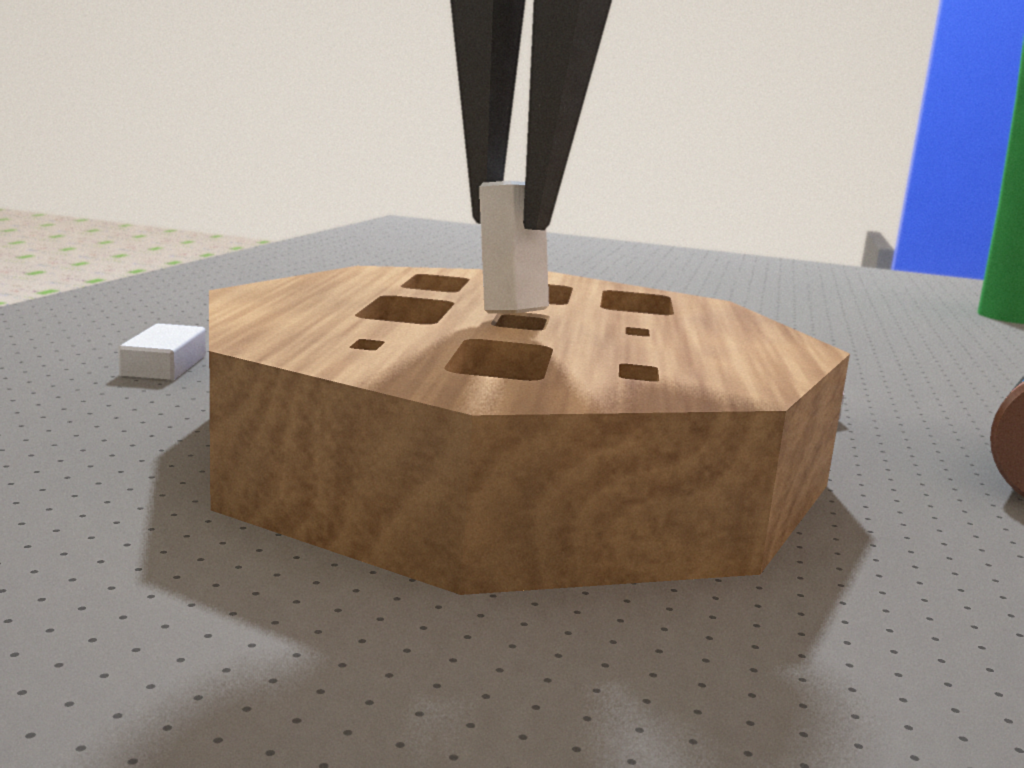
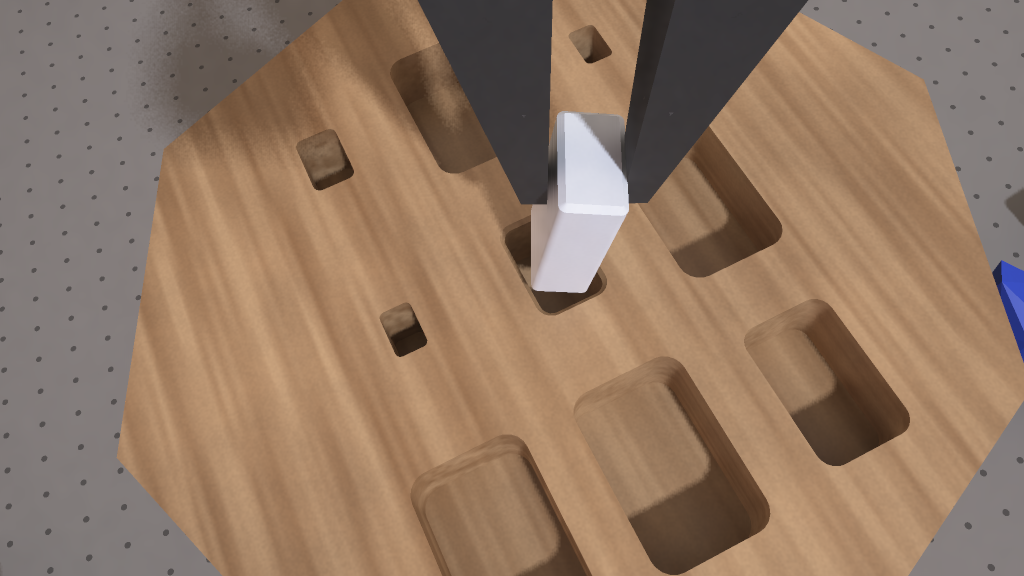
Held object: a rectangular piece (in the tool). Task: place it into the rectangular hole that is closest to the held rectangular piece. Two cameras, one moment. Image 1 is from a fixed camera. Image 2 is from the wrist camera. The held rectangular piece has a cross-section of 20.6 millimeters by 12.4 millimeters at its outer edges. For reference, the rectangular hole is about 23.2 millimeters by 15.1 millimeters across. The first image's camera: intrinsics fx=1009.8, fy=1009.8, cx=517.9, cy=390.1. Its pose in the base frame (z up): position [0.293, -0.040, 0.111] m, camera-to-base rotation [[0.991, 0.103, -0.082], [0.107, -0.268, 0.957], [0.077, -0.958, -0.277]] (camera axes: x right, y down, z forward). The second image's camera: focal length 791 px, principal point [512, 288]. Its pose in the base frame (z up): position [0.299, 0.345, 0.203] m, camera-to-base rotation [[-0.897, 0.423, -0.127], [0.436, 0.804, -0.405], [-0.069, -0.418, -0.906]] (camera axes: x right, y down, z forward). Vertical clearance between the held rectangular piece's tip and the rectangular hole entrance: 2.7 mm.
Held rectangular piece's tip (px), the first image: [517, 311]
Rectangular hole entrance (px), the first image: [521, 320]
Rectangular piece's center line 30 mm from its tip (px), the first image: [513, 215]
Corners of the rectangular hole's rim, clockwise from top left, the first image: [502, 310], [547, 315], [541, 330], [492, 325]
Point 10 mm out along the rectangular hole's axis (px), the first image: [523, 289]
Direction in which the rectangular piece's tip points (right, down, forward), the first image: [0.04, 0.99, 0.14]
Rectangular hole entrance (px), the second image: [552, 259]
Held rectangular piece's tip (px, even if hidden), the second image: [558, 250]
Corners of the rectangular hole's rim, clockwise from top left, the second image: [500, 233], [558, 206], [607, 286], [546, 315]
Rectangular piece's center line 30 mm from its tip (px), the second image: [583, 185]
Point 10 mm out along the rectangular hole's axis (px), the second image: [551, 238]
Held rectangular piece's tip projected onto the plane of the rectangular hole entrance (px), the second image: [558, 256]
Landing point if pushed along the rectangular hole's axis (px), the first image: [516, 319]
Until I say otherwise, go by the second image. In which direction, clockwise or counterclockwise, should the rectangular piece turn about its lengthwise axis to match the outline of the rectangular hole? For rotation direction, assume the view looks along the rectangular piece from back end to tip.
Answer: Counterclockwise
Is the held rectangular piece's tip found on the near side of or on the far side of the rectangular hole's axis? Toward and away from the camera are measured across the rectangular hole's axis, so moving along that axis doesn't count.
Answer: Far side
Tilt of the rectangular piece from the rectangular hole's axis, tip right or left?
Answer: Left
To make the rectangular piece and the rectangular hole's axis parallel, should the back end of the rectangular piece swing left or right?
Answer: Left
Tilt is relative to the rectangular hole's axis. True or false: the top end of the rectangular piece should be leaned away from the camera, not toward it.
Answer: True
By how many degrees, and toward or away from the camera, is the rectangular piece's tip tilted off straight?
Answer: 4 degrees, away from the camera.
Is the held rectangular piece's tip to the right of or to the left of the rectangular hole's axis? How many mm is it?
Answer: Right, 1.3 mm
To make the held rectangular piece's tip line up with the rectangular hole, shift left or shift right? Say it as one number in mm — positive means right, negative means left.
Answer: -1.3
